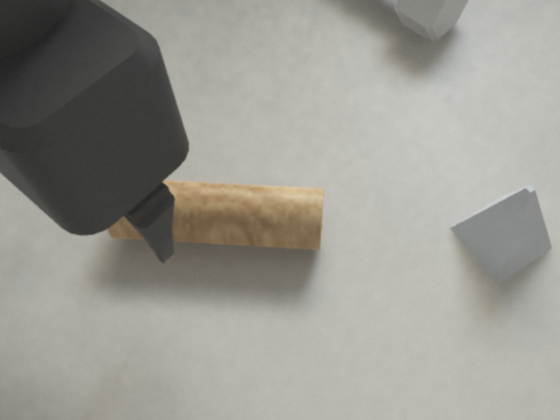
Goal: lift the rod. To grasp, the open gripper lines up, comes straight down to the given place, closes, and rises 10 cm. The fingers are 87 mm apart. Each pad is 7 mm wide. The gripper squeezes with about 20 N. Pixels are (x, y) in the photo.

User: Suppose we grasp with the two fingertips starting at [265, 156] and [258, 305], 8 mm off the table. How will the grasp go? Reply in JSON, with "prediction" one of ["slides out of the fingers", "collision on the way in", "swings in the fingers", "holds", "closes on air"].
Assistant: {"prediction": "holds"}
